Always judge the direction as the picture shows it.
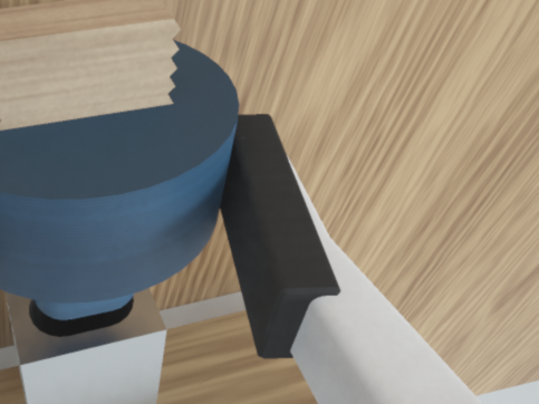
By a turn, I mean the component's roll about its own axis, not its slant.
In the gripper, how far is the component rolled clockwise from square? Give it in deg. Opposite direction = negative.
-12
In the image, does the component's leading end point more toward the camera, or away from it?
away
